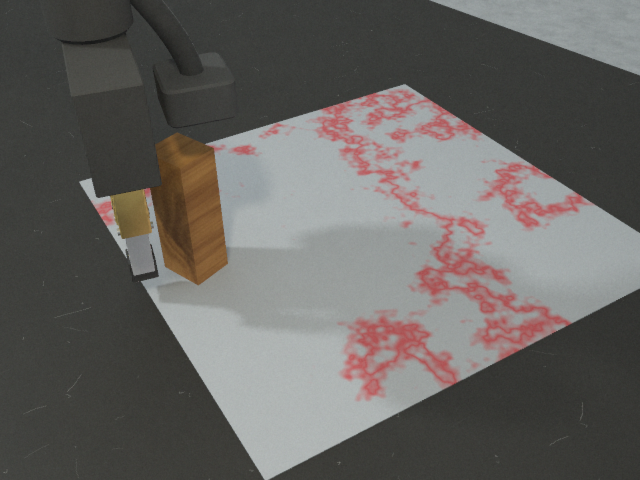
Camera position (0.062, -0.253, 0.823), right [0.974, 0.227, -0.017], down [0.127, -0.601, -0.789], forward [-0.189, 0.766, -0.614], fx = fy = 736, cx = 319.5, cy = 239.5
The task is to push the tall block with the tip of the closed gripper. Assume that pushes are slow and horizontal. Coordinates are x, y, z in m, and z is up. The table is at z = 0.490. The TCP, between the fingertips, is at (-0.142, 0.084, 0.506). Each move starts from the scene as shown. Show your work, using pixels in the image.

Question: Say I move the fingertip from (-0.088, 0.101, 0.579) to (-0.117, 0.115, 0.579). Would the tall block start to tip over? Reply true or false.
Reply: Center of mass: (188, 210)
Path: (218, 174) to (181, 157)
The push is 0.089 m up, and the edge of the base is 0.017 m past the center of mass.
Tipping takes table friction over about 0.2, and most tables have more.
Answer: true

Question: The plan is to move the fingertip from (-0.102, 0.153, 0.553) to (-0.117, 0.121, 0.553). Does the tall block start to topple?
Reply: Center of mass: (188, 210)
Path: (227, 164) to (191, 187)
The push is 0.063 m up, and the edge of the base is 0.015 m past the center of mass.
Tipping takes table friction over about 0.2, and most tables have more.
Answer: Yes.
